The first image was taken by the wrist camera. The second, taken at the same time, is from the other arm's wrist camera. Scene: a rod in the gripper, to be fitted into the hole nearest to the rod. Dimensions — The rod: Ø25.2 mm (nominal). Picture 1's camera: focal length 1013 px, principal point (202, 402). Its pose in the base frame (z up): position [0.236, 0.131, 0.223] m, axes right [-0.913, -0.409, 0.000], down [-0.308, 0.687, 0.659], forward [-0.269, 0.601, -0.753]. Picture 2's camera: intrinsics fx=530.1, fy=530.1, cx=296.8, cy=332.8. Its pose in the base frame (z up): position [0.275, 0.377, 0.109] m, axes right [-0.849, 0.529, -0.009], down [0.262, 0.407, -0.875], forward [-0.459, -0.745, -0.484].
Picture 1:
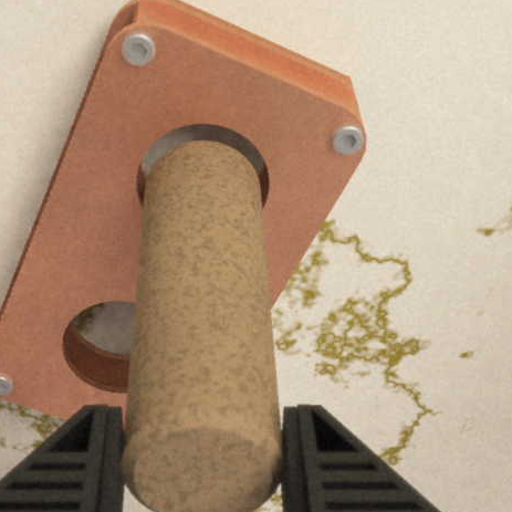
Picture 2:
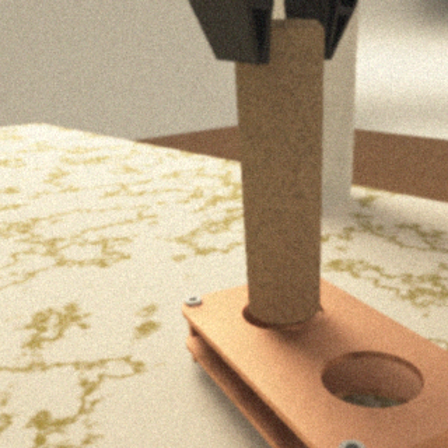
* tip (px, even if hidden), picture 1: (202, 189)
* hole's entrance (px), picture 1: (202, 185)
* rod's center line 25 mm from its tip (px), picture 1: (202, 251)
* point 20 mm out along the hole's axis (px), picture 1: (202, 234)
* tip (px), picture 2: (284, 311)
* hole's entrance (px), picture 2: (282, 311)
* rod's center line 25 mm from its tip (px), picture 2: (283, 243)
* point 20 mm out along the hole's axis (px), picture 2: (281, 258)
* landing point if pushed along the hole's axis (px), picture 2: (284, 311)
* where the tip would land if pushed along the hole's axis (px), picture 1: (202, 188)
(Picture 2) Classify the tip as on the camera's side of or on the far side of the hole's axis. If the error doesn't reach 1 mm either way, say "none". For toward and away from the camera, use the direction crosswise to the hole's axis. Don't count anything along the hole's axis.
none
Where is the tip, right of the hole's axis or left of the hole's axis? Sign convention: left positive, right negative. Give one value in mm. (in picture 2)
-0.6
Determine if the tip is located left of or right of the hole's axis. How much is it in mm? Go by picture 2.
0.6 mm right
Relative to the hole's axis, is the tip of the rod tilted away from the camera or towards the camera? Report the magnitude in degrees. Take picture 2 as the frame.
0°
